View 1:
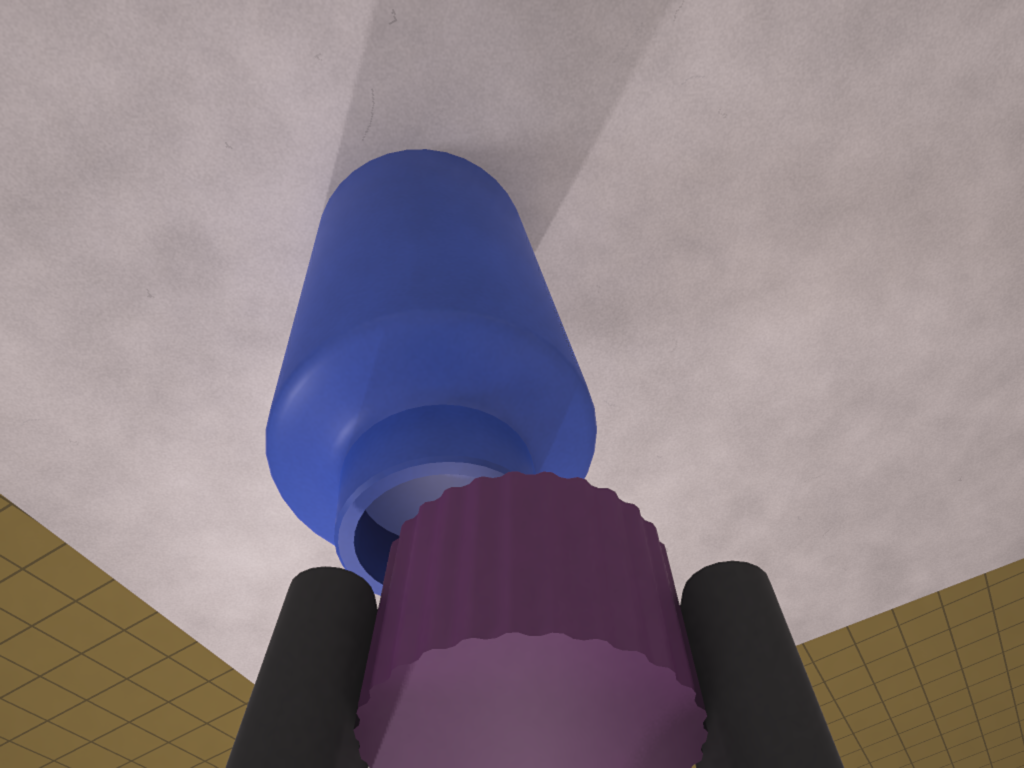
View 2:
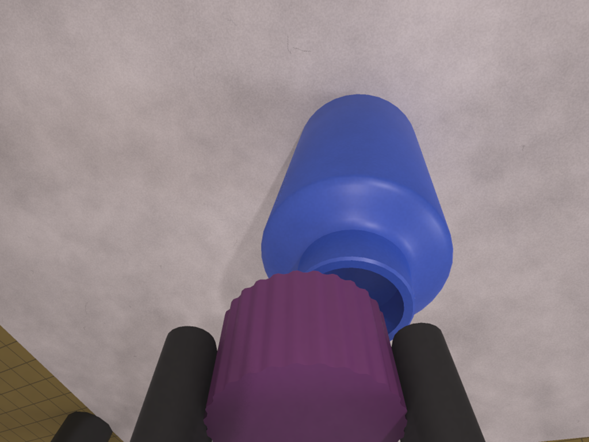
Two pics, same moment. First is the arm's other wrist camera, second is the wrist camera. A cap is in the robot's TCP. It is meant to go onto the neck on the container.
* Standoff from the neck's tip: 9.3 mm
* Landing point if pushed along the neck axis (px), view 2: (308, 305)
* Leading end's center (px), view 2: (303, 332)
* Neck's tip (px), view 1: (442, 540)
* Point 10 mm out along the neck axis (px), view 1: (446, 595)
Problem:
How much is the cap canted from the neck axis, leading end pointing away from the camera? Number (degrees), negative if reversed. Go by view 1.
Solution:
1.9
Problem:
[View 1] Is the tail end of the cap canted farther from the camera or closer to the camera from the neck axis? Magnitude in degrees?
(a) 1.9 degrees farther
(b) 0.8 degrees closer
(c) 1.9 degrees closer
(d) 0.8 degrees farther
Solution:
c
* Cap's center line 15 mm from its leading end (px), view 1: (529, 677)
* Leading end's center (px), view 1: (527, 578)
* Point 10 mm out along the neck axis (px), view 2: (351, 337)
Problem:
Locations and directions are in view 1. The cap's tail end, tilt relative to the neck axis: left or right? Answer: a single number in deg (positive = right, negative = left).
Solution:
-7.8
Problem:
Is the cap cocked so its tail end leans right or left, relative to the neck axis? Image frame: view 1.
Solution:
Left
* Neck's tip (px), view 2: (352, 307)
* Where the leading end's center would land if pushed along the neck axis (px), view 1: (518, 529)
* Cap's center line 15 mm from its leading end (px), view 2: (304, 389)
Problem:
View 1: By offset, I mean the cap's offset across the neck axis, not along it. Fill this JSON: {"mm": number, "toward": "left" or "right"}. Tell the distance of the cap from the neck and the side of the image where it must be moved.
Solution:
{"mm": 11.2, "toward": "left"}
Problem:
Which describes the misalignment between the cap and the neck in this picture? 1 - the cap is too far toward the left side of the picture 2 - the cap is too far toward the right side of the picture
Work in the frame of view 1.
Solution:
2
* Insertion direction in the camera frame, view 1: [-0.13, -0.56, 0.82]
